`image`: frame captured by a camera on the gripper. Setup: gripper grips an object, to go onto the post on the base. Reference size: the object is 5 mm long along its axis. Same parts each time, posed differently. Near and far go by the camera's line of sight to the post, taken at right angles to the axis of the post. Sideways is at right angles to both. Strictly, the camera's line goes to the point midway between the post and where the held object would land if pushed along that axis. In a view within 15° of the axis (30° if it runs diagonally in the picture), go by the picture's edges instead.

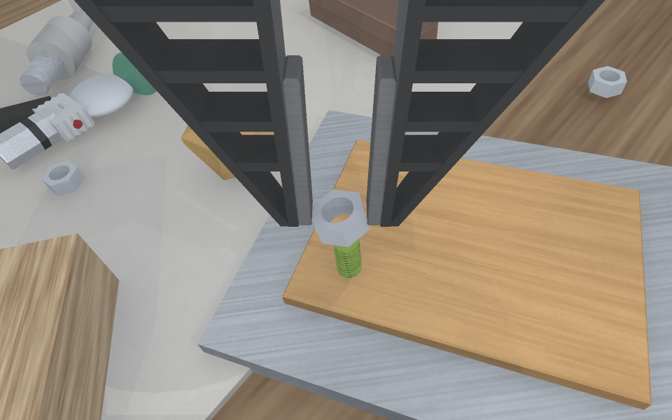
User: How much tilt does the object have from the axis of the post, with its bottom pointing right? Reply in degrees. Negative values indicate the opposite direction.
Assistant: 9
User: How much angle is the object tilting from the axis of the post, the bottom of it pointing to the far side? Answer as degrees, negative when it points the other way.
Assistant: -3
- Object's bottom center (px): x=343, y=226
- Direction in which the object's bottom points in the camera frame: [0.24, 0.64, 0.73]
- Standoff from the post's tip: 9.6 mm

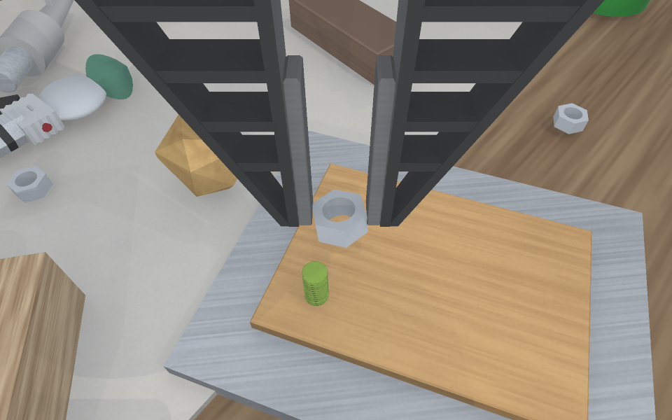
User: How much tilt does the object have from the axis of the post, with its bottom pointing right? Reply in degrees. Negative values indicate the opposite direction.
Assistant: 5
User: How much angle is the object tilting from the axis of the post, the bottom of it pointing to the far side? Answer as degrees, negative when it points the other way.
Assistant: -6
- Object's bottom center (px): x=341, y=227
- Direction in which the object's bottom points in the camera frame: [0.09, 0.69, 0.72]
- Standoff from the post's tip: 16.8 mm

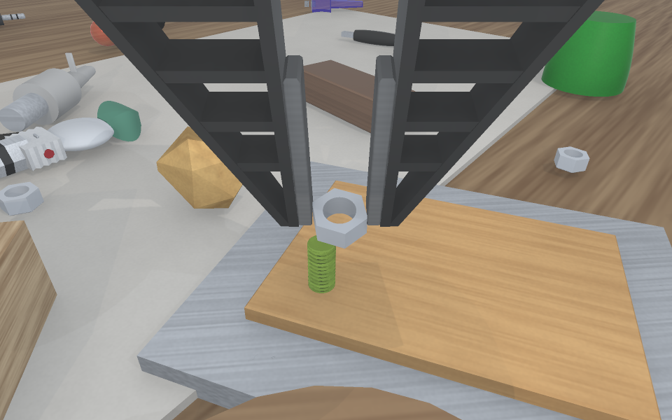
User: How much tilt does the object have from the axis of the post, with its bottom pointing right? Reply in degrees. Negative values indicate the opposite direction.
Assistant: 1
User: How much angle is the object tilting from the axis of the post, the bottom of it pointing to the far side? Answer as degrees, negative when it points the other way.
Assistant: 18
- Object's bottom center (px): x=339, y=226
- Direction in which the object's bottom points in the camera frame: [0.00, 0.62, 0.79]
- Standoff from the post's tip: 4.3 mm

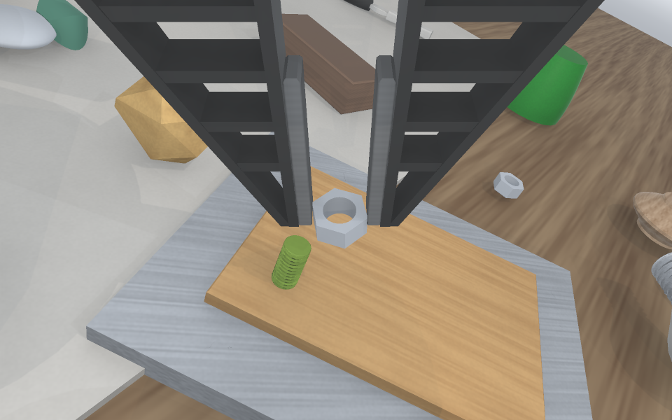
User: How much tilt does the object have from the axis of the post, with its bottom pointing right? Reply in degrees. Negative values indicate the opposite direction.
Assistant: 15
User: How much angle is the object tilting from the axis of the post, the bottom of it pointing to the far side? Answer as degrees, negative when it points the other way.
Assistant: 15
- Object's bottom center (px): x=339, y=226
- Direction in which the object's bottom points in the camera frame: [0.00, 0.62, 0.79]
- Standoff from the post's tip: 7.9 mm

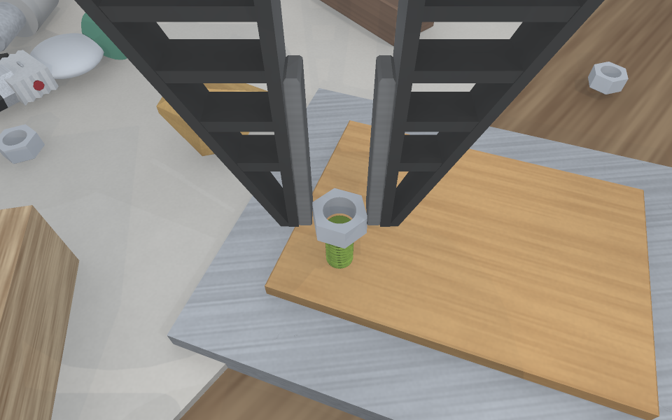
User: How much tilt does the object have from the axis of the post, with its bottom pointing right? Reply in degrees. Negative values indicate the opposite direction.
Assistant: 0
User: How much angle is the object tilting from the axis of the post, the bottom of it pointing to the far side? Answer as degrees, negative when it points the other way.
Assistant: 0
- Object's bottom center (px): x=339, y=226
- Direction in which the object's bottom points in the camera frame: [0.00, 0.62, 0.79]
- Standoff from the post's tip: 0.1 mm

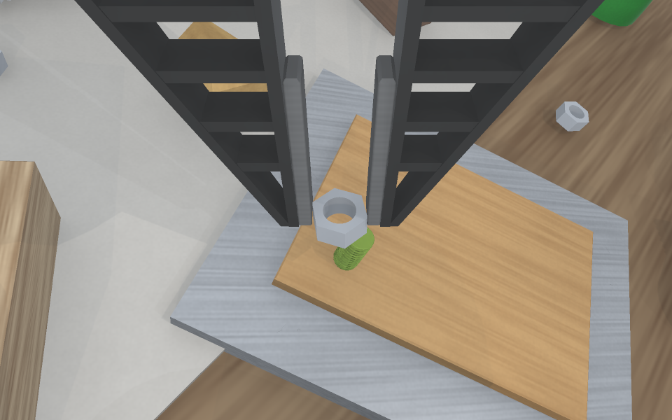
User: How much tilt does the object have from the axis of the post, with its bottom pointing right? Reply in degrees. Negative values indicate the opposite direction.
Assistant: 18
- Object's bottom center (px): x=339, y=226
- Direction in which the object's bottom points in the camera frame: [0.00, 0.62, 0.79]
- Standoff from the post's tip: 3.4 mm

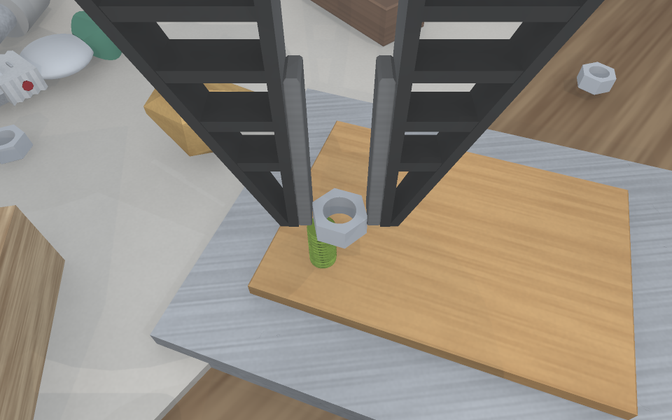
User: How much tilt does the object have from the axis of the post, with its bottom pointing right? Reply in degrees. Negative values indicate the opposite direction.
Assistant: 0
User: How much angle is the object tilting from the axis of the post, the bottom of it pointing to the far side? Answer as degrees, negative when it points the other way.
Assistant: 0
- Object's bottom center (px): x=339, y=226
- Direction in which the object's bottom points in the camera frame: [0.00, 0.62, 0.79]
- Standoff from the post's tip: 0.4 mm

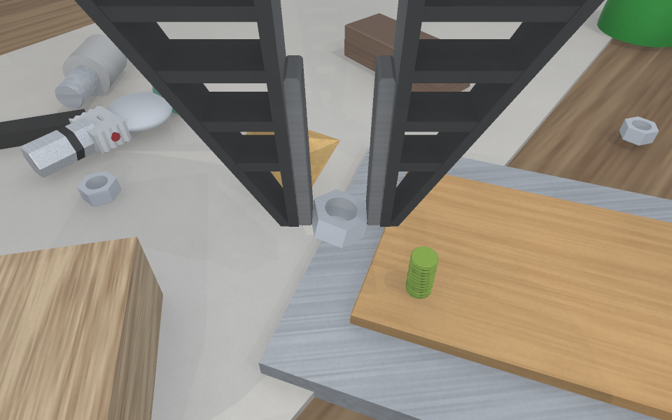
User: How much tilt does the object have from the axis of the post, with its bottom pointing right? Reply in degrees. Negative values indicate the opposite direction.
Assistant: -11
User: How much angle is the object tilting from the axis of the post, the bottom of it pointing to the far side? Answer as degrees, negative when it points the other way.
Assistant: -2
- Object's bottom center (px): x=336, y=227
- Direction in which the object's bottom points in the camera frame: [-0.19, 0.71, 0.67]
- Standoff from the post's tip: 9.3 mm
